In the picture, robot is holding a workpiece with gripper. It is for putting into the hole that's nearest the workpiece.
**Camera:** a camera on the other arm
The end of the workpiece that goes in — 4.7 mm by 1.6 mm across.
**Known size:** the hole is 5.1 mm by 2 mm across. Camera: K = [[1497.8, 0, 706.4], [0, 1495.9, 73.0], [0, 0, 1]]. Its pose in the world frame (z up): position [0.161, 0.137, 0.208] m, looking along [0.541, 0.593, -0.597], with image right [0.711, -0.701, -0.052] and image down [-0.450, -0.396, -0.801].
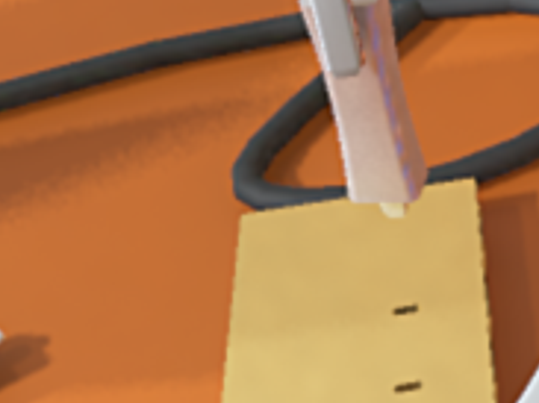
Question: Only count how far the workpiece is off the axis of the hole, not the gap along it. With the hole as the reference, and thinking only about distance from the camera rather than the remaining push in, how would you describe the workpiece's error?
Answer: Further from the camera than the target

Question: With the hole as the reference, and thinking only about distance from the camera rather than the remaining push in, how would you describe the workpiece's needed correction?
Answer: Closer to the camera

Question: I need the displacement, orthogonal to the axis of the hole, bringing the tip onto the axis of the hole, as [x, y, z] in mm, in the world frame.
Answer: [-2.9, -0.7, 0.0]

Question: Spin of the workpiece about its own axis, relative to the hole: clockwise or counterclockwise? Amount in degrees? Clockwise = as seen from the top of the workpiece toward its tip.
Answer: Unclear from this view: probably between 24 degrees clockwise and 16 degrees counterclockwise. I'd look again from closer, or from another side.

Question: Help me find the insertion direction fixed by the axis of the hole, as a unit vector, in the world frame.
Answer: [0.00, 0.00, -1.00]

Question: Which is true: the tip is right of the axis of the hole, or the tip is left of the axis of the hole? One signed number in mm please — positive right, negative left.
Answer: +2.3

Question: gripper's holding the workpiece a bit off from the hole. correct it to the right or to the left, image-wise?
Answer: to the left

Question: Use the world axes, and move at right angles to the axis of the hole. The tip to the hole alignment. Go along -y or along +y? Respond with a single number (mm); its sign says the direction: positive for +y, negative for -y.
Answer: -0.7

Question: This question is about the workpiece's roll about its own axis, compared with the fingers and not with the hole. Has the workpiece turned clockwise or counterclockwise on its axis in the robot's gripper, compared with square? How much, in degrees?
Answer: Hard to tell from this view: probably between 34 degrees clockwise and 6 degrees counterclockwise. I'd look again from closer, or from another side.

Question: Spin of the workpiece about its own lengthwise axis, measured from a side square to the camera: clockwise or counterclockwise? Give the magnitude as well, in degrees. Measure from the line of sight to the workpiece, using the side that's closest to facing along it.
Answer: Can't tell exactly from this view: somewhere between 39 degrees clockwise and 1 degree counterclockwise. A closer look or another angle would help.

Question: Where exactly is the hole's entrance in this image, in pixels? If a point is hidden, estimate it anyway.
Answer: [406, 310]

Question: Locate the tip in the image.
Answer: [396, 215]

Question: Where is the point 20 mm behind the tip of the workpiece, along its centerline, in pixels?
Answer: [376, 127]

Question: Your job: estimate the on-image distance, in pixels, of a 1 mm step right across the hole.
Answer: 5.5

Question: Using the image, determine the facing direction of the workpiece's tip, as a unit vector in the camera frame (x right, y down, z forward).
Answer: [0.05, 0.80, 0.60]

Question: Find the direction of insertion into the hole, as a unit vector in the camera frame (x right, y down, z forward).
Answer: [0.05, 0.80, 0.60]

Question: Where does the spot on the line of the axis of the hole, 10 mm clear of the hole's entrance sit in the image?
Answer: [396, 271]

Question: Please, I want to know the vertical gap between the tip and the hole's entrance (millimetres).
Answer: 21.4

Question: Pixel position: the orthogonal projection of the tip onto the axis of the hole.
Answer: [385, 224]

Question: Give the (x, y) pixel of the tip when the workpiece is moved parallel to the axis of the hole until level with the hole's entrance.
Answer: [416, 300]

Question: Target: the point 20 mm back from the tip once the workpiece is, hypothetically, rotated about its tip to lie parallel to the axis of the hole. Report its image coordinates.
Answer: [376, 127]
